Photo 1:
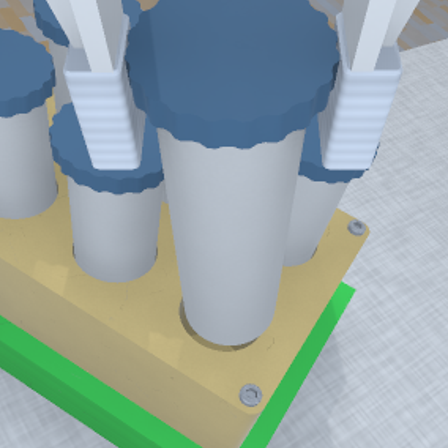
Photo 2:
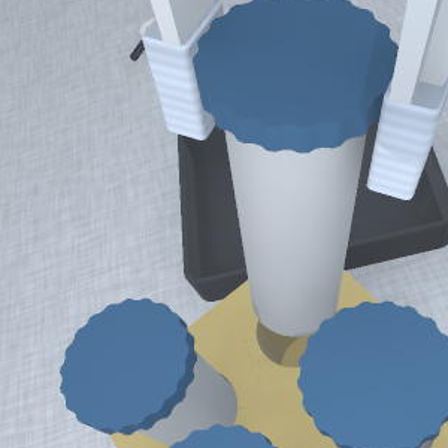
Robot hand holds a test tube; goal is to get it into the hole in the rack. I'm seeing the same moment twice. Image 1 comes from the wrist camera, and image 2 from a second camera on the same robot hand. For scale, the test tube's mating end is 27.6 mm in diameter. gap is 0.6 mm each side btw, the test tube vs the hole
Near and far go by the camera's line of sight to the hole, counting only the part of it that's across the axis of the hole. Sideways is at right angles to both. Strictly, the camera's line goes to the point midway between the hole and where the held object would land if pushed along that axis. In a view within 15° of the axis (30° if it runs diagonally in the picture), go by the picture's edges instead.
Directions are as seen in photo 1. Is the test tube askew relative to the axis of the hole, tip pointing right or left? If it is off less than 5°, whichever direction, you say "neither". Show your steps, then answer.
Tip at [229, 305]
50 mm back along its center line: [230, 196]
If it were straight, that would be at [271, 183]
The difference has a component of 34.4 px left
At about 4.48 px/mm, that's 34.4 / 4.48 = 7.7 mm
Its back end leans asin(7.7 / 50) = 9° that way, so its tip points right
=> Right
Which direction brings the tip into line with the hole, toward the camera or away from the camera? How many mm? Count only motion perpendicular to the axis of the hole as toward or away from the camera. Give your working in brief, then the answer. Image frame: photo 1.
Photo 1: tip at [229, 305], hole at [222, 313]
Photo 2: tip at [294, 299], hole at [297, 327]
Let g be the gap along the axis, d the offset away from photo 1's camera, and s the offset to the right in photo 1
s ≈ 1.5 mm
In photo 1 it looks 2.8 mm out along the axis: 0.57 g + 0.82 d - 0.01 s = 2.8
In photo 2 it looks 8.6 mm out along the axis: 0.45 g - 0.45 d + 0.77 s = 8.6
Solving: g = 11.8 mm, d = -4.8 mm
=> 4.8 mm away
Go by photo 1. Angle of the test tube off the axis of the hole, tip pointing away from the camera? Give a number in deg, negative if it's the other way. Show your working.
If it were straight, the test tube would be seen about 36° from end-on
It's seen about 29° from end-on
Its back end leans 36 - 29 = 7° toward the camera, so its tip points away from the camera
=> 7
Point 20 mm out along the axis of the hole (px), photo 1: [234, 277]
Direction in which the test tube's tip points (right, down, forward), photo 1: [0.02, 0.45, 0.89]
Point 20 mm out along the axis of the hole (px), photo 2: [284, 301]
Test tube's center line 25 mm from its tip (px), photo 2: [295, 255]
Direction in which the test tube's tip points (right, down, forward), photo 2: [0.02, 0.45, 0.89]
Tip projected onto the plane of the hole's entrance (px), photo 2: [301, 314]
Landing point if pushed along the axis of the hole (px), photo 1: [222, 326]
